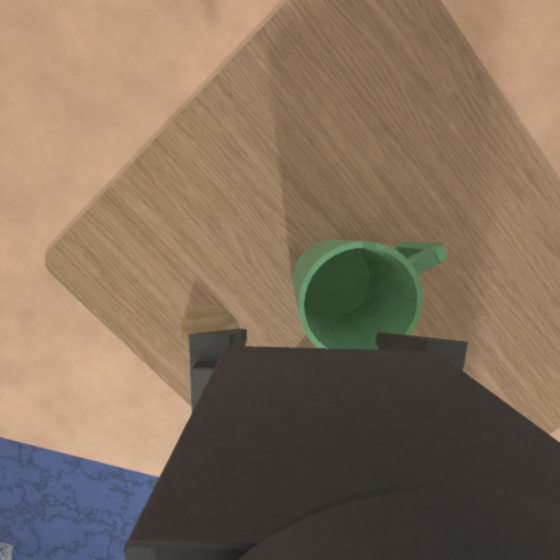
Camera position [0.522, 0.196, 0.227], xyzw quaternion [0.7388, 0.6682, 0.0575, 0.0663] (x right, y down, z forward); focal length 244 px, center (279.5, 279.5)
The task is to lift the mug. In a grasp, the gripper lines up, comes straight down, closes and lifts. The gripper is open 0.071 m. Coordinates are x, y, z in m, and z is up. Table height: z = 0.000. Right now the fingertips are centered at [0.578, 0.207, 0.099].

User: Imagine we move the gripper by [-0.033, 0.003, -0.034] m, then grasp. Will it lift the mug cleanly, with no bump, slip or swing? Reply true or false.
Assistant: true
